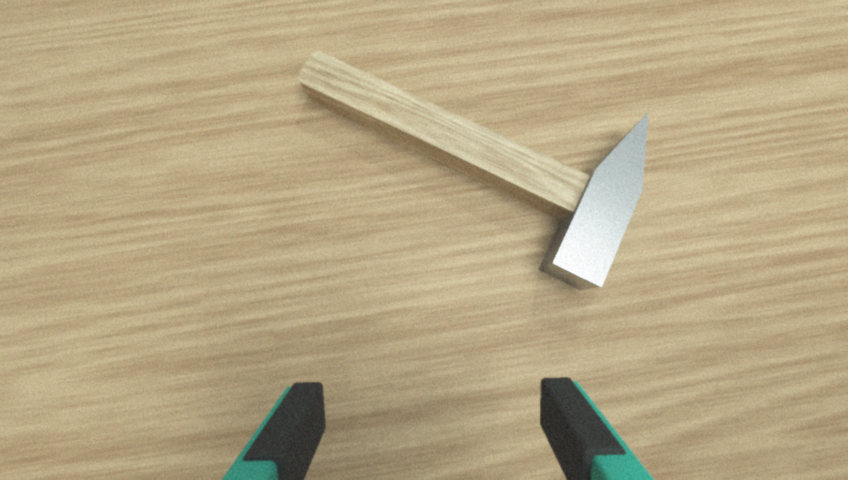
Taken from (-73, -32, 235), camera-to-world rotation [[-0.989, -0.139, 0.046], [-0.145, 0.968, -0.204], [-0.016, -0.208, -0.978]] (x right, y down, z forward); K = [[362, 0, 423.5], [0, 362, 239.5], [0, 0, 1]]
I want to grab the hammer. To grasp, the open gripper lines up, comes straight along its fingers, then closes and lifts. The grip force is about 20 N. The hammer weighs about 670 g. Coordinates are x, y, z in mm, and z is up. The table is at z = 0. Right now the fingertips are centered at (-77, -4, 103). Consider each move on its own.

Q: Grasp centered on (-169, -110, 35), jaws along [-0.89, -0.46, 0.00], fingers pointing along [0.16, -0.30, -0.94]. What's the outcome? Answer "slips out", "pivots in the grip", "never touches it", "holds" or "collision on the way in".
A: never touches it

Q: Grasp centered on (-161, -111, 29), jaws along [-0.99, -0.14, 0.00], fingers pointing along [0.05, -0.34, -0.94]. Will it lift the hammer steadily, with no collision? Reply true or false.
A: false

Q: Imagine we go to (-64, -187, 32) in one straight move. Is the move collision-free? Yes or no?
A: Yes
